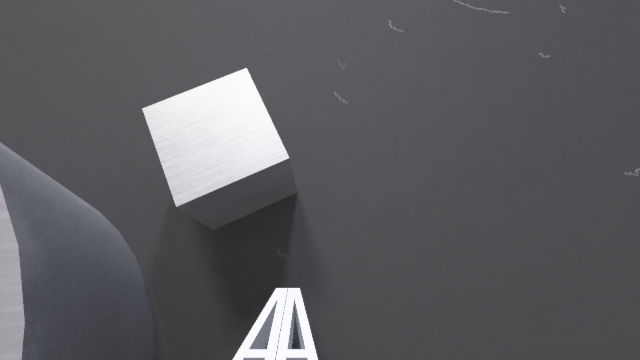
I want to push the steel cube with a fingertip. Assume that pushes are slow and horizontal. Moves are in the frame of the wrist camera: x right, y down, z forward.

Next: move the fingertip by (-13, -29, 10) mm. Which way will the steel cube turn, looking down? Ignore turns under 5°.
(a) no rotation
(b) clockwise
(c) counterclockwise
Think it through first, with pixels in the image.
The push goes from (288, 294) to (249, 192).
In the image, it goes mostly up.
The center of mass is at (228, 155). Projected to the push's height, it's at (233, 162).
The push's line passes through the center of mass.
Pushing up, through the center of mass, slides it with almost no turn.
Answer: a
